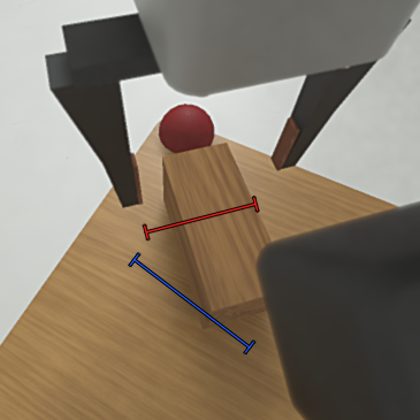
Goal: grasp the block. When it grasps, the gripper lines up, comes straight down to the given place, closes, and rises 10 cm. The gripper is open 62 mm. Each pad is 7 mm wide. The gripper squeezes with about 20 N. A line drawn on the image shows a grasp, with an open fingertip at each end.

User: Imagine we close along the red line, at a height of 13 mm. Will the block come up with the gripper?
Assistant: Yes
